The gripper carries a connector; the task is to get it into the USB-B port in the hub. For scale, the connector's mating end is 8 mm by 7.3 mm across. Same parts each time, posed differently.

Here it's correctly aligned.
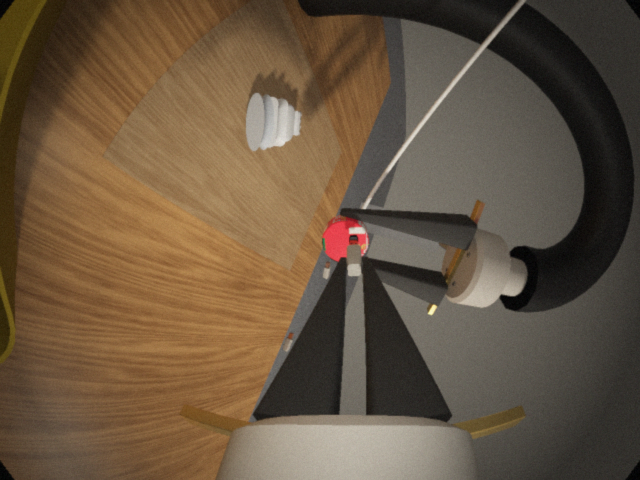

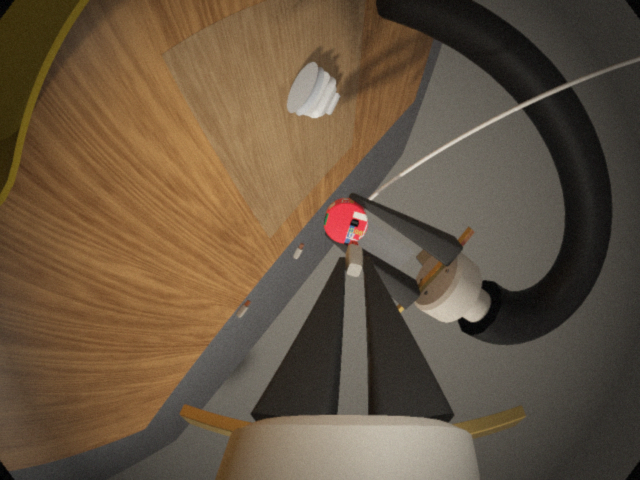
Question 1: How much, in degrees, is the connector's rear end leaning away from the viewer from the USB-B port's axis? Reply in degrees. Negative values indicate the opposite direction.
0
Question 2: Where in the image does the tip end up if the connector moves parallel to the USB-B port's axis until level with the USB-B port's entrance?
(353, 230)

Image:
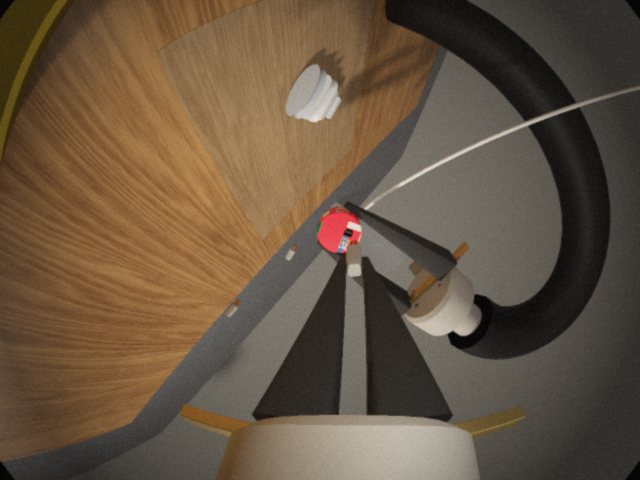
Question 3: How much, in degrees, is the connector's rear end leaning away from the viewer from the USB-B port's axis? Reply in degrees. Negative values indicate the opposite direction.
1
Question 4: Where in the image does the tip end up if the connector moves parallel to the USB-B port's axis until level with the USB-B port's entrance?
(353, 233)

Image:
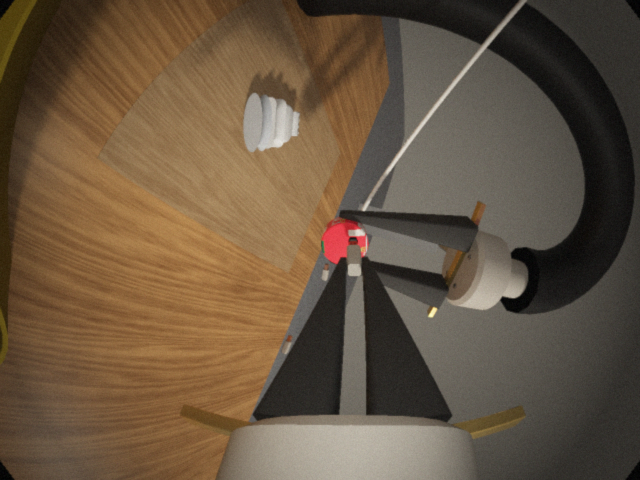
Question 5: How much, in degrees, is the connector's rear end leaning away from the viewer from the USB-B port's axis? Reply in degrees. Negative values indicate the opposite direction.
0
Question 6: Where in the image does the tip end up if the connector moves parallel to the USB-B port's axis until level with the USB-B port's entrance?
(353, 241)
